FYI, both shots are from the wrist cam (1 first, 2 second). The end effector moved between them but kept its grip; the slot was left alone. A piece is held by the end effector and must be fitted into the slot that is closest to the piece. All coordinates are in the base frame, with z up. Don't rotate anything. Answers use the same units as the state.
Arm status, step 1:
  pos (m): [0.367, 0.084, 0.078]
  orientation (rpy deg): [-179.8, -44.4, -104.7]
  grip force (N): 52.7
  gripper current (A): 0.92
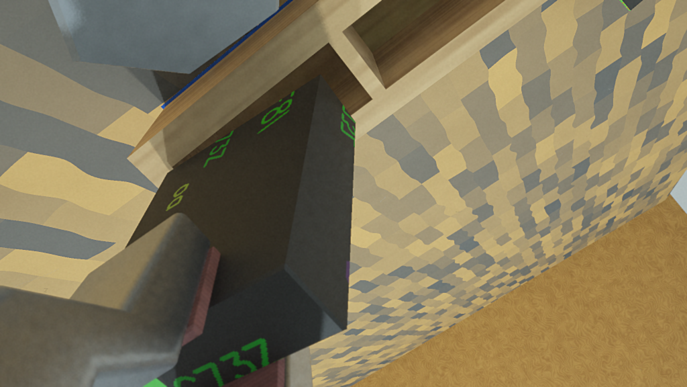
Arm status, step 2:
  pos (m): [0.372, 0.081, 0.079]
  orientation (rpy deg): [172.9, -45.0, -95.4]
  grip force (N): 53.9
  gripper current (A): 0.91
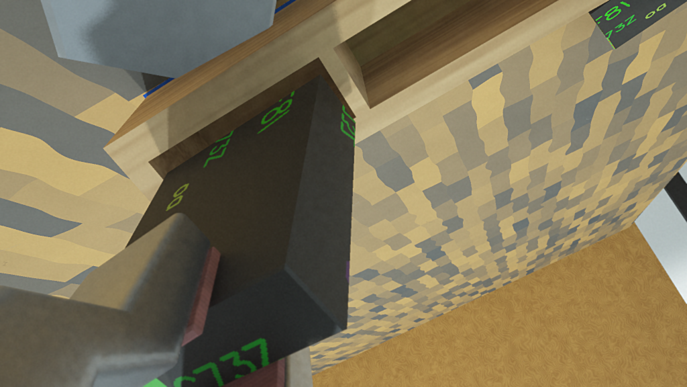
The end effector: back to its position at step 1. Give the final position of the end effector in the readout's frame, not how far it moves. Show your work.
Now at [0.372, 0.081, 0.079]
Move by [-0.005, 0.003, -0.001]
x: 0.372 - 0.005 = 0.367
y: 0.081 + 0.003 = 0.084
z: 0.079 - 0.001 = 0.078
=> [0.367, 0.084, 0.078]
